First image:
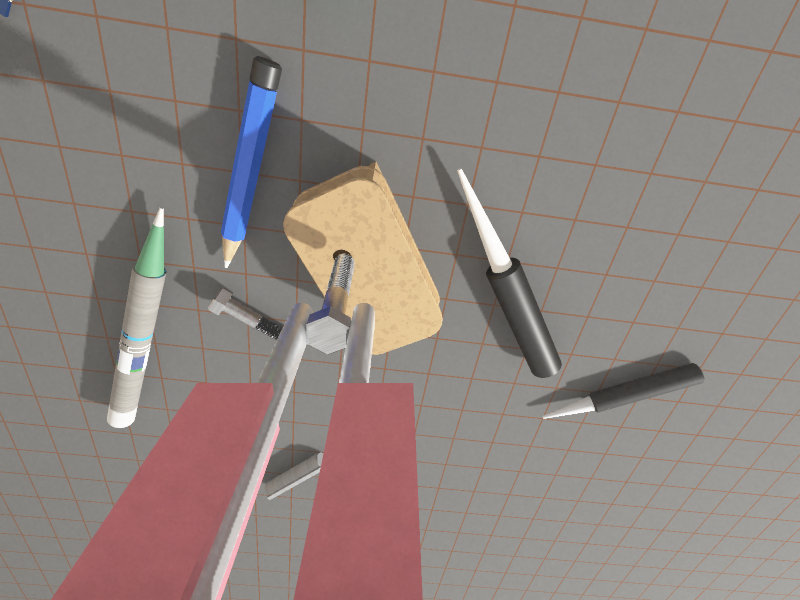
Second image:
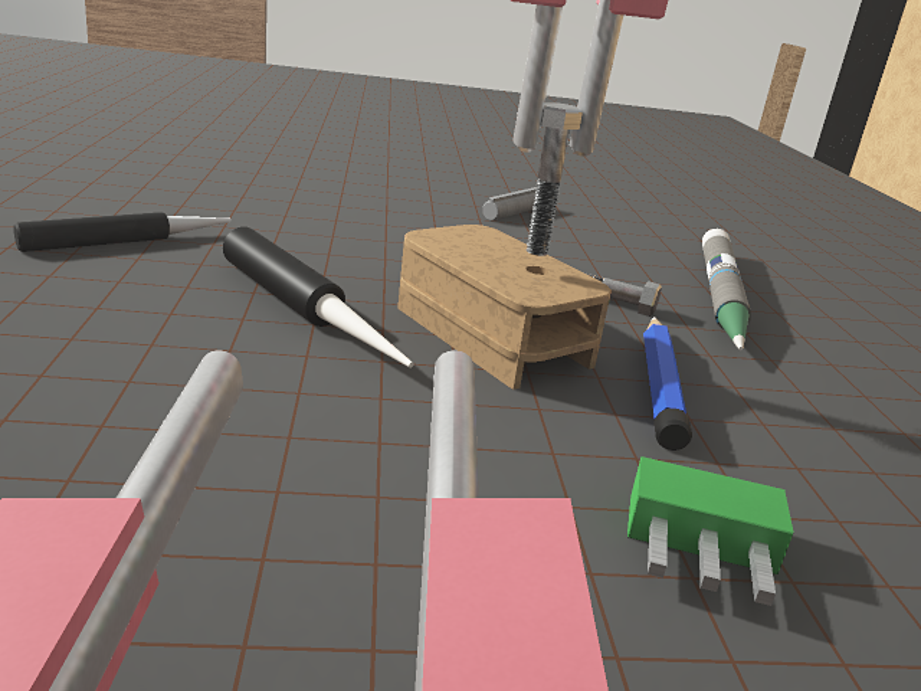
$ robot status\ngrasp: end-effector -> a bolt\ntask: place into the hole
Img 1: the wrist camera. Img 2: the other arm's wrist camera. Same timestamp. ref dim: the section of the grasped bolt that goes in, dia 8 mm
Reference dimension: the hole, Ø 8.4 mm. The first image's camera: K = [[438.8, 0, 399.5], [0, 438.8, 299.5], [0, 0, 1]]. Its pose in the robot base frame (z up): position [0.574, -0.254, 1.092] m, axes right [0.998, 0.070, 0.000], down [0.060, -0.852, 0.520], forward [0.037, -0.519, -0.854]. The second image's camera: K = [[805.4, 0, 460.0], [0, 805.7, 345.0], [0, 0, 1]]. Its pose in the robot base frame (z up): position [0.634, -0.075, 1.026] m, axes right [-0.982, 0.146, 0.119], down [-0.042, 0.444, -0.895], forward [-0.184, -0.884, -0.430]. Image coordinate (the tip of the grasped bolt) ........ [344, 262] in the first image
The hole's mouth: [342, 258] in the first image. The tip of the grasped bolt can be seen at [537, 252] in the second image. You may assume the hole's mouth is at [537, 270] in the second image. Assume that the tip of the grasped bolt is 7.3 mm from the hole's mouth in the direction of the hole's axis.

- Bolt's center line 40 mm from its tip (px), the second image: [556, 136]
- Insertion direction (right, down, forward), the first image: [0.00, -0.52, 0.85]
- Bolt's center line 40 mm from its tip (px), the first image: [331, 319]
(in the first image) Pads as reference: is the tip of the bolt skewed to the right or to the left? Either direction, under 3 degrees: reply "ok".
ok
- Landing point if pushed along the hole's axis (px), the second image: [533, 272]
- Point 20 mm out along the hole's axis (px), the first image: [336, 282]
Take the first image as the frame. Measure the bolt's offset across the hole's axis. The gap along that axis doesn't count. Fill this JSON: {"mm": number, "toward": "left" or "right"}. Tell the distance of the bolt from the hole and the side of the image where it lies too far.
{"mm": 1.3, "toward": "right"}
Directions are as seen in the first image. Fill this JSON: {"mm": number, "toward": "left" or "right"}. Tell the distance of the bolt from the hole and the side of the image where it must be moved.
{"mm": 1.3, "toward": "left"}
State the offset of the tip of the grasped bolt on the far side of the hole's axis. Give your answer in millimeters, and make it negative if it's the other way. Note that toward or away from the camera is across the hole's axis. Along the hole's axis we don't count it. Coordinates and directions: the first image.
-2.6
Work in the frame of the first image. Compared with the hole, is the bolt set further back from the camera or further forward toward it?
Further forward
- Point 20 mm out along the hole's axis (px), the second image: [546, 215]
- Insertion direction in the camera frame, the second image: [-0.12, 0.90, 0.43]
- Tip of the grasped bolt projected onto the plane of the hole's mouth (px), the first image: [346, 254]
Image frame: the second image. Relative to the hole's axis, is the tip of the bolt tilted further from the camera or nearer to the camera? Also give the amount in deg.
0 degrees
